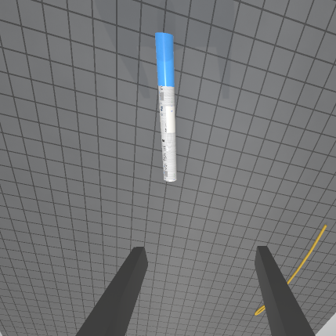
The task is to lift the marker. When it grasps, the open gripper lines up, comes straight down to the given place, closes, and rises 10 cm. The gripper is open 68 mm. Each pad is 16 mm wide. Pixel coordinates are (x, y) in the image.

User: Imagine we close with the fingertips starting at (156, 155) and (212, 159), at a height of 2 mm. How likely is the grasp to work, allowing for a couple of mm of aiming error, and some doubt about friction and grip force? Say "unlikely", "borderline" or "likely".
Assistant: likely
